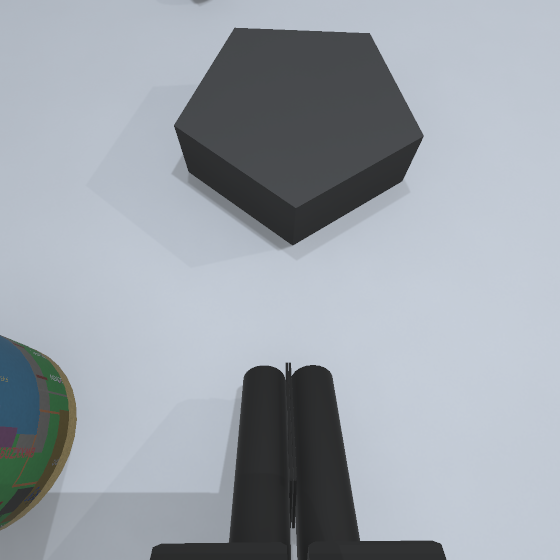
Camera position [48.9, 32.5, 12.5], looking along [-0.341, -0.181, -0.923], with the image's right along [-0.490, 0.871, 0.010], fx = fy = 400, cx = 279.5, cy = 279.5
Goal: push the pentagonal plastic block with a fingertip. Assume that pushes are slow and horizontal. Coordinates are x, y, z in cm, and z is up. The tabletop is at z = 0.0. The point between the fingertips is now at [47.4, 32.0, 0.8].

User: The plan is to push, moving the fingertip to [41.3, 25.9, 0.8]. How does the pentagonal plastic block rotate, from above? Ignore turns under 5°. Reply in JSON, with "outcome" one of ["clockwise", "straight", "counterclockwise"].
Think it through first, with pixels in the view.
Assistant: The push goes from [287, 386] to [222, 153].
In the view, it goes mostly up.
The center of mass is at [297, 126]. Projected to the push's height, it's at [297, 134].
The push's line passes left of the center of mass.
Pushing up, left of the center of mass, turns it clockwise.
Answer: {"outcome": "clockwise"}
